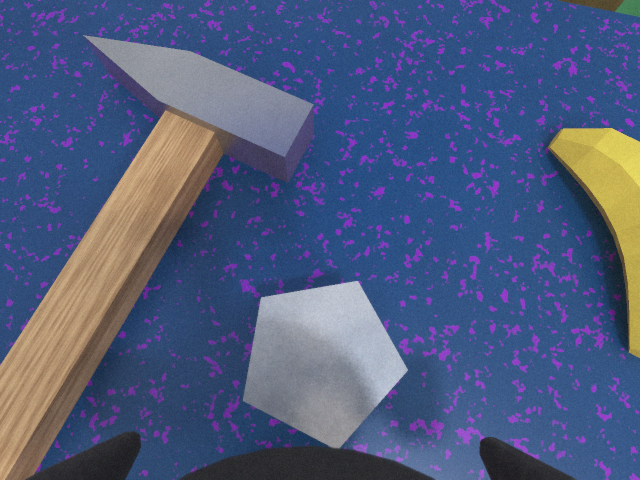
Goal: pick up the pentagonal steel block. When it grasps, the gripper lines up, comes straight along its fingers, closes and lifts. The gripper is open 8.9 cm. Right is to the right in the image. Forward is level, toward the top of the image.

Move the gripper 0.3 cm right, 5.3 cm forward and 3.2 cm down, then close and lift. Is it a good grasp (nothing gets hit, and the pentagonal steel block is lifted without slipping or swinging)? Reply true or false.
false
